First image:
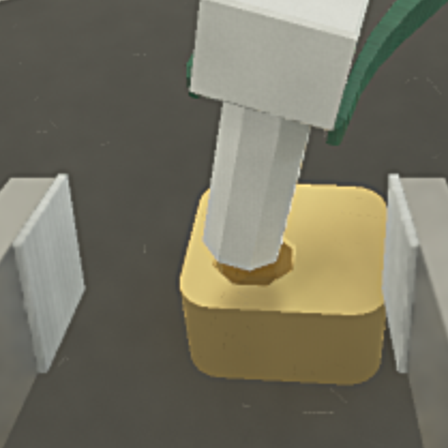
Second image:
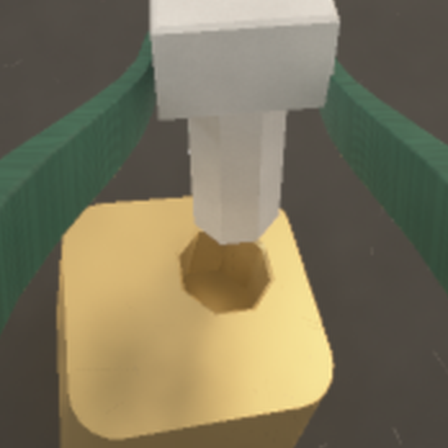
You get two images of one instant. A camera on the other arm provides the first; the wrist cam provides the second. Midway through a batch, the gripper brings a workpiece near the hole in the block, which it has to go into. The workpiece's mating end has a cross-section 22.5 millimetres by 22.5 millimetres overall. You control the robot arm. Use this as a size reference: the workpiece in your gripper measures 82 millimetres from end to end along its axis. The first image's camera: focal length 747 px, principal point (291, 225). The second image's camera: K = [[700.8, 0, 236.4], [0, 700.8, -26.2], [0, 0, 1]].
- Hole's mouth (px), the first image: (254, 255)
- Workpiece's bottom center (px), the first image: (242, 240)
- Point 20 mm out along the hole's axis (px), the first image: (252, 208)
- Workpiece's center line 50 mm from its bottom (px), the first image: (271, 100)
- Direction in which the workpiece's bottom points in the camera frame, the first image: [-0.19, 0.73, 0.66]
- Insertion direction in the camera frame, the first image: [0.01, 0.74, 0.67]
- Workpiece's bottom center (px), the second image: (234, 204)
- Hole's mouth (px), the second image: (225, 266)
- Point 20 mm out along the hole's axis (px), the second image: (239, 222)
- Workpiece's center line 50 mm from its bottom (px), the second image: (235, 76)
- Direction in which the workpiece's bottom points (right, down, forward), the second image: [-0.01, 0.78, 0.62]
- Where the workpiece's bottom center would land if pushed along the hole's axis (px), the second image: (224, 236)
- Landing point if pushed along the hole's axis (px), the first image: (245, 275)
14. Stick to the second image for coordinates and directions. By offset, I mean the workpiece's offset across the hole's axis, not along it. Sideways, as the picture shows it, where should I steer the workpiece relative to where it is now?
Further right
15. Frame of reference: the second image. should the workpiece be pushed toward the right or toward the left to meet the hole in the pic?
toward the right
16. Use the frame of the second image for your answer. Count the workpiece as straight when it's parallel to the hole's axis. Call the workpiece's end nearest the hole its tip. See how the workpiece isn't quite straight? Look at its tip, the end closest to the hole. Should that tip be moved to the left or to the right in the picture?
Left
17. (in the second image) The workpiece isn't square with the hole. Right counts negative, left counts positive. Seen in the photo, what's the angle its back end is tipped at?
9°
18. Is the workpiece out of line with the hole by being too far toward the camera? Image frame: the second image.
No
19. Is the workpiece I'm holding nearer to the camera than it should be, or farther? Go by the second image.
It's farther than it should be.
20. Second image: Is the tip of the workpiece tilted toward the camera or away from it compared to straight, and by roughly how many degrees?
Away from the camera, 6°
